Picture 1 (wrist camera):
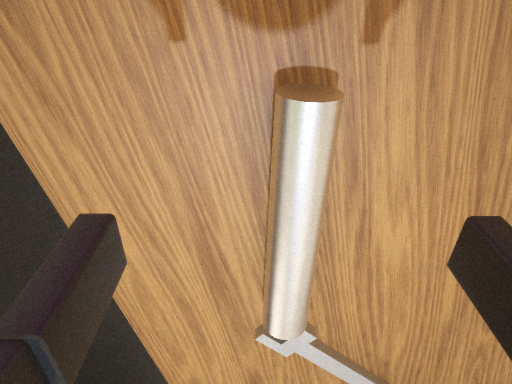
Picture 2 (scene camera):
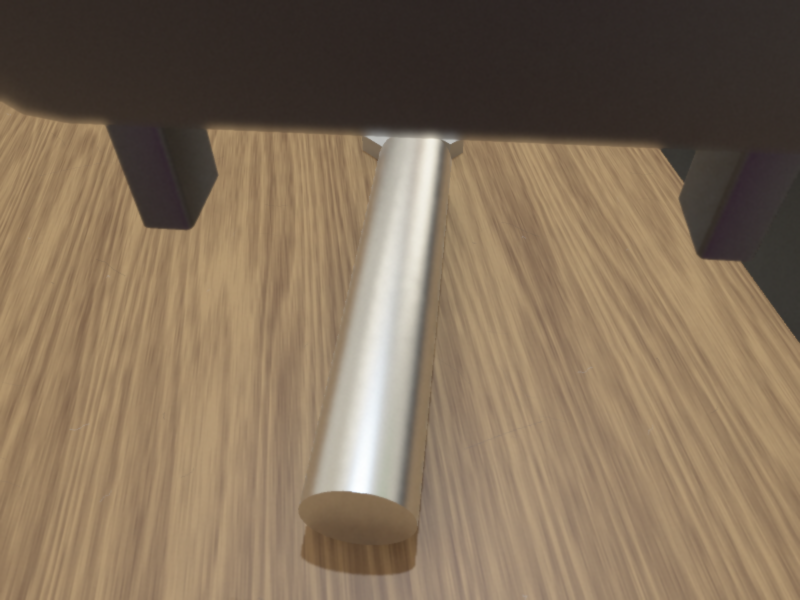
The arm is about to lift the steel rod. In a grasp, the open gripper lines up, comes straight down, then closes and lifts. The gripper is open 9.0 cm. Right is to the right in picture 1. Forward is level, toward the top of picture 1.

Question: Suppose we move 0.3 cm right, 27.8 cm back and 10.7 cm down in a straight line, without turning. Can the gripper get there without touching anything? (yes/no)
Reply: yes
